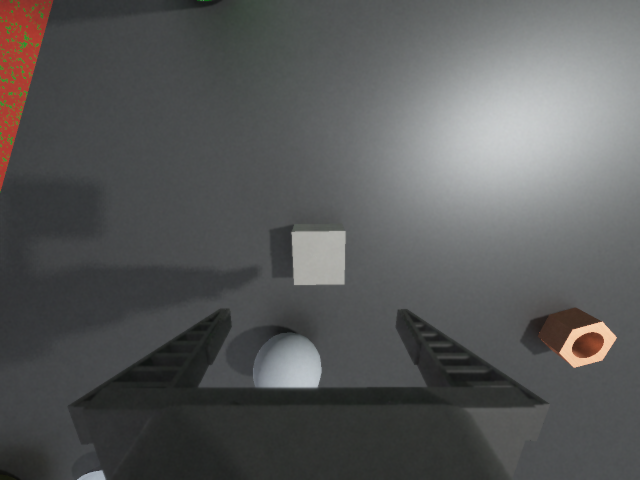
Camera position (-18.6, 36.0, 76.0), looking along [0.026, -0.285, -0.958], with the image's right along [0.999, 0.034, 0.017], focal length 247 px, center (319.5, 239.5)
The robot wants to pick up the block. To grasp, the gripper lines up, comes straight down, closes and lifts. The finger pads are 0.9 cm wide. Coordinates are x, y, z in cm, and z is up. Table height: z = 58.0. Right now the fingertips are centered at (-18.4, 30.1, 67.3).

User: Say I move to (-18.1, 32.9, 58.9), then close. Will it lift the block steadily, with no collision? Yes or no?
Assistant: No

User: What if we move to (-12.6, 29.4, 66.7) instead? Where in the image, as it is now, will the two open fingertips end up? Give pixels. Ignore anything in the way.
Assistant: (371, 326) and (520, 326)

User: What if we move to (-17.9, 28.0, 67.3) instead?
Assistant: (246, 360) and (401, 360)

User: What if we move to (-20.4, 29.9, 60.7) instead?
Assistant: (234, 260) and (335, 261)

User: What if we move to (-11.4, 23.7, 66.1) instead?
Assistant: (380, 411) and (504, 410)

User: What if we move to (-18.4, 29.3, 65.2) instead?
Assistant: (246, 307) and (380, 307)

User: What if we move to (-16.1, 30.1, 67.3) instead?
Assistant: (289, 319) and (452, 319)

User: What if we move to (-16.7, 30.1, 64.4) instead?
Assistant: (283, 285) and (411, 285)

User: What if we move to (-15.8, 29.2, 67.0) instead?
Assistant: (297, 333) and (452, 333)
